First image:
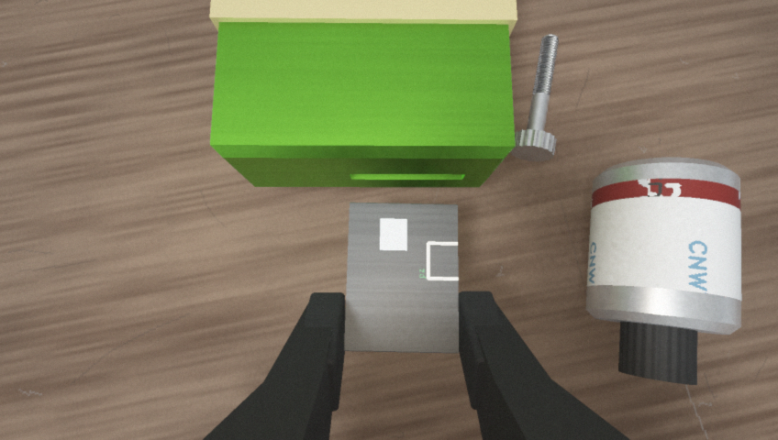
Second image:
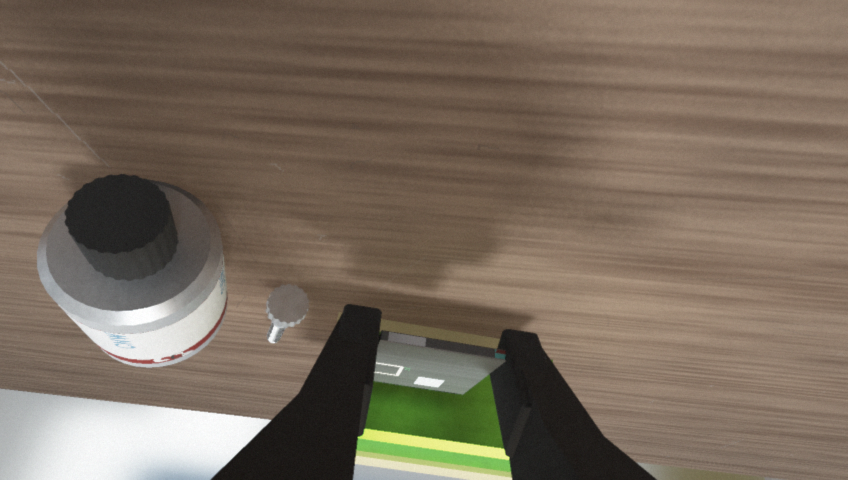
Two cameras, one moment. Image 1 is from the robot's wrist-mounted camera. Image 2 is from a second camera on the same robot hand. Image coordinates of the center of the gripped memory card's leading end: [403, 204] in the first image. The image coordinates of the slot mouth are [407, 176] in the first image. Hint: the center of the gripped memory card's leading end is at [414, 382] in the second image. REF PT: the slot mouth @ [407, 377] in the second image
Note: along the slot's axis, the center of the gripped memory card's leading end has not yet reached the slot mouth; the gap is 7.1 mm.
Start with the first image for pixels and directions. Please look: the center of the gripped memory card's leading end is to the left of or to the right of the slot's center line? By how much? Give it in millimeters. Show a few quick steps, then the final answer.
Leading end at [403, 204], slot at [407, 176]
Gap along the axis ≈ 7.1 mm
Pushed straight in, it lands at [403, 173]
Its miss has a component of 4.0 px left
Scale that way ≈ 4.35 px/mm
Offset = 4.0 / 4.35 = 0.9 mm
So: 0.9 mm left

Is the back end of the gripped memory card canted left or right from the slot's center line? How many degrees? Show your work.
Leading end at [403, 204]
30 mm back along its center line: [401, 342]
If it were straight, that would be at [404, 342]
The difference has a component of 3.0 px left
At about 4.71 px/mm, that's 3.0 / 4.71 = 0.6 mm
Its back end leans asin(0.6 / 30) = 1° that way, so its leading end points right
So: 1 degree left

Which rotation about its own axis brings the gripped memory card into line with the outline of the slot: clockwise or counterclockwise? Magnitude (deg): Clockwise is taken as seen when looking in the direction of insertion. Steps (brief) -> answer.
Across its leading end, its midline runs from [349, 203] to [456, 205]
Matched to the slot, that would run from [349, 202] to [456, 205]
So it's rolled about 1° counterclockwise
So: 1 degree clockwise

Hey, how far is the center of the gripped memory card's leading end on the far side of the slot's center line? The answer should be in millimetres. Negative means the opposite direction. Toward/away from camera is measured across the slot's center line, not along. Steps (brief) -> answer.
The first image: leading end at [403, 204], slot at [407, 176]
The second image: leading end at [414, 382], slot at [407, 377]
Let g be the gap along the axis, d the offset away from the first image's camera, and s the offset to the right in the first image
s ≈ -0.9 mm
In the first image it looks 6.1 mm out along the axis: 0.96 g + 0.27 d = 6.1
In the second image it looks -0.2 mm out along the axis: 0.26 g + 0.86 d - 0.43 s = -0.2
Solving: g = 7.2 mm, d = -2.8 mm
So: -2.8

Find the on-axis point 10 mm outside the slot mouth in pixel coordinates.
[407, 219]

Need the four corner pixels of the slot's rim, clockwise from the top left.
[349, 174], [465, 174], [461, 179], [351, 179]

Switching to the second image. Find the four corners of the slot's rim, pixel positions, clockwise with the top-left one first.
[358, 360], [458, 376], [457, 394], [355, 378]

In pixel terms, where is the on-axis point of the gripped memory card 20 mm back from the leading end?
[431, 361]

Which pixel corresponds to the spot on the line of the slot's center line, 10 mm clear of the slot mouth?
[413, 367]

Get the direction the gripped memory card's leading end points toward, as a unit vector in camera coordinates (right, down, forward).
[-0.19, 0.47, 0.86]

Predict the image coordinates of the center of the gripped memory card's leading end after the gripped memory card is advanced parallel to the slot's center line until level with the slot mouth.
[410, 389]
